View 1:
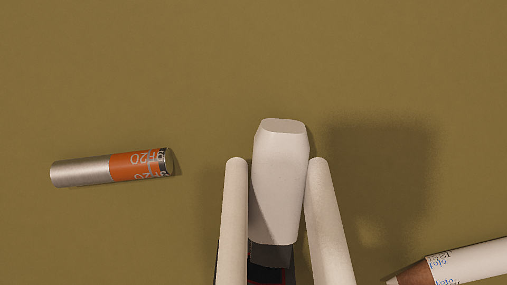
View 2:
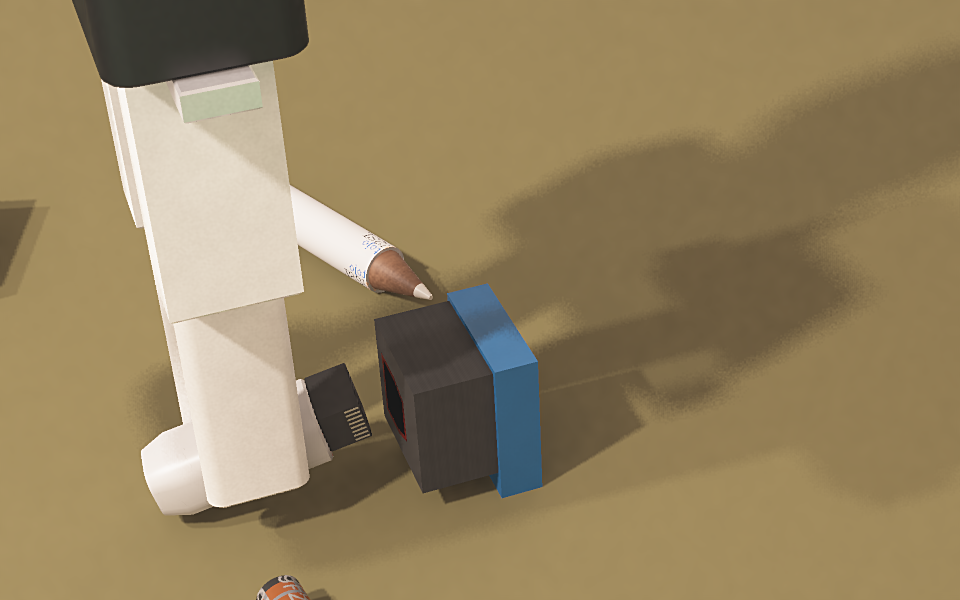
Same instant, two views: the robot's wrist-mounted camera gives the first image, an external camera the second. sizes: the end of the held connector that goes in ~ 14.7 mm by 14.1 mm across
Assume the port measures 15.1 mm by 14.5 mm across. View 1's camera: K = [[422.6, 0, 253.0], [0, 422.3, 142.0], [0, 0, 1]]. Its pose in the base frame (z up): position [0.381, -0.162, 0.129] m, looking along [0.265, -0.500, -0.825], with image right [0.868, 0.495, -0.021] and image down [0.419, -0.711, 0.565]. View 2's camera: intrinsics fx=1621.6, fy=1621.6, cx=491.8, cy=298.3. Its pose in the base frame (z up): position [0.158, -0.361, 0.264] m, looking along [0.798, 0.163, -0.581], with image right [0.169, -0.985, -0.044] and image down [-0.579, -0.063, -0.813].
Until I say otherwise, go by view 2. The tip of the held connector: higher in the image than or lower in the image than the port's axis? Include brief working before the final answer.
Tip at x=359, y=402, port at x=394, y=401
Gap along the axis ≈ 7.9 mm
Pushed straight in, it lands at x=391, y=394
Its miss has a component of 7.7 px up in the image
Scale that way ≈ 4.2 px/mm
Offset = 7.7 / 4.2 = 1.8 mm
Answer: higher
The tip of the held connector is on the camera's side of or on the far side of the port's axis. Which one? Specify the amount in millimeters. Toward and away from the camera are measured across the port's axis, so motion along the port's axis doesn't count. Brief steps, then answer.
View 2: tip at x=359, y=402, port at x=394, y=401
View 1: tip at x=268, y=254, port at x=263, y=267
Let g be the gap along the axis, d the offset away from view 2's camera, and s the offset downward in view 2
s ≈ -1.8 mm
In view 2 it looks 8.0 mm out along the axis: 0.98 g + 0.18 d = 8.0
In view 1 it looks 2.1 mm across the axis (right is positive): 0.76 d - 0.65 s = 2.1
Solving: g = 7.9 mm, d = 1.2 mm
Answer: far side, 1.2 mm
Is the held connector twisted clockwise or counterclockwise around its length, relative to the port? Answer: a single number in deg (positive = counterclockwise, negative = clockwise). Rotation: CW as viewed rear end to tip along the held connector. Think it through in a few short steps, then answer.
Across its tip, its midline runs from x=350, y=379 to x=369, y=424
Matched to the port, that would run from x=350, y=380 to x=369, y=424
So it's rolled about 1° counterclockwise
Answer: 1
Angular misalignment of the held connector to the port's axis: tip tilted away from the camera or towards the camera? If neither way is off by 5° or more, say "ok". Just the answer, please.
towards
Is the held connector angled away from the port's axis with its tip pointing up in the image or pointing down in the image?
up
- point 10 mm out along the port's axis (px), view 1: x=263, y=249
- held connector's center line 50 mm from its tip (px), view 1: x=282, y=131
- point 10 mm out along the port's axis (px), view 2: x=354, y=411
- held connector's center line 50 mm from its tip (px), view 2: x=161, y=479
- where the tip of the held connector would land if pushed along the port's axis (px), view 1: x=268, y=268
